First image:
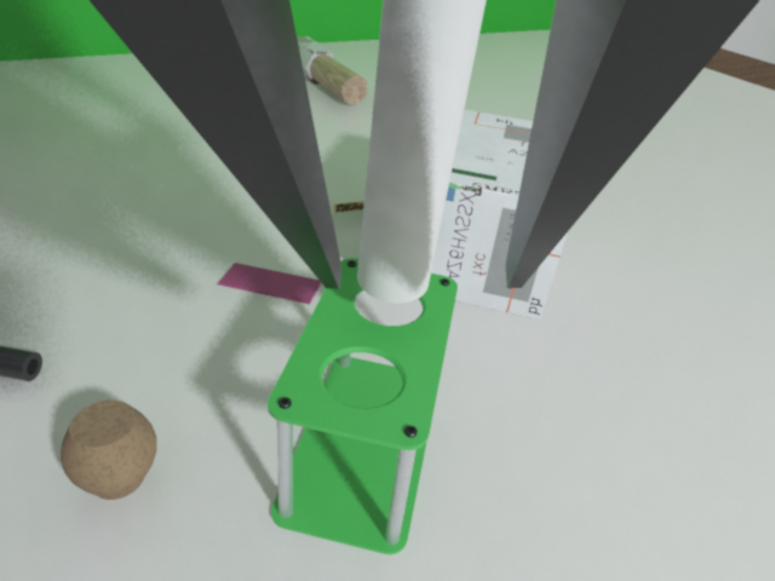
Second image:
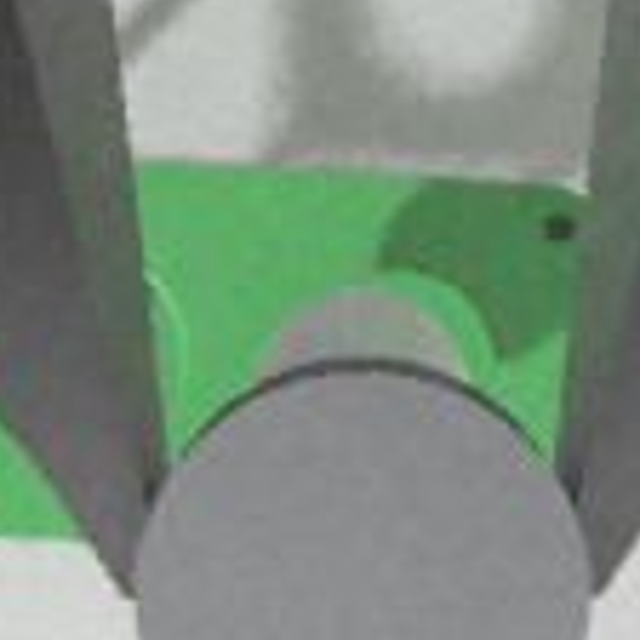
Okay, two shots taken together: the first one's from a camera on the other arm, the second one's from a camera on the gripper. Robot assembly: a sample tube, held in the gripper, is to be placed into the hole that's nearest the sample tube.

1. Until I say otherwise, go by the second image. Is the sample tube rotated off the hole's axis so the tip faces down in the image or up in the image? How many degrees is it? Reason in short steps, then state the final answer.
Tip at (360,389)
50 mm back along its center line: (360,446)
If it were straight, that would be at (411,433)
The difference has a component of 12.9 px down in the image
At about 9.9 px/mm, that's 12.9 / 9.9 = 1.3 mm
Its tail end leans asin(1.3 / 50) = 1° that way, so its tip points up in the image
=> 1° up

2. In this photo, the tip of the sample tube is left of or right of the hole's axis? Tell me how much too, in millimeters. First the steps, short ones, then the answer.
Tip at (360,389), hole at (397,372)
Gap along the axis ≈ 14.5 mm
Pushed straight in, it lands at (348,379)
Its miss has a component of 48.9 px left
Scale that way ≈ 7.64 px/mm
Offset = 48.9 / 7.64 = 6.4 mm
=> 6.4 mm left

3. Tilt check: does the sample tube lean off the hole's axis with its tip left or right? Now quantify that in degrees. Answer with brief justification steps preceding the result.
Tip at (360,389)
50 mm back along its center line: (360,446)
If it were straight, that would be at (411,433)
The difference has a component of 50.1 px left
At about 9.9 px/mm, that's 50.1 / 9.9 = 5.1 mm
Its tail end leans asin(5.1 / 50) = 6° that way, so its tip points right
=> 6° right

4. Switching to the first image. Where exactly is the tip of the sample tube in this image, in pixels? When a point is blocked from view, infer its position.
(392,280)

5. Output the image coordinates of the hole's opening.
(388,302)

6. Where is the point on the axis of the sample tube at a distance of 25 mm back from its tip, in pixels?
(401,223)

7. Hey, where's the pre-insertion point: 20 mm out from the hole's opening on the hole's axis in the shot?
(394,257)

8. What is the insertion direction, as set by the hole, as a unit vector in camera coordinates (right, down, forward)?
[-0.09, 0.81, 0.59]

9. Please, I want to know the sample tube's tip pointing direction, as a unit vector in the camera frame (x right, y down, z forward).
[-0.10, 0.74, 0.67]

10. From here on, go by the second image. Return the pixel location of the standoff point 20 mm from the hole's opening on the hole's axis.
(417,385)

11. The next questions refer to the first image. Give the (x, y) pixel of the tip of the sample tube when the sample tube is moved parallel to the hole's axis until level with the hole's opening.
(388,312)

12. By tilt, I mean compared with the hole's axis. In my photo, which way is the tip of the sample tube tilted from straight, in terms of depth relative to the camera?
Away from the camera

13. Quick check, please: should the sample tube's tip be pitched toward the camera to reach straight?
Yes

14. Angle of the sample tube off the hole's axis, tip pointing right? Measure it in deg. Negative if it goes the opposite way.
-1
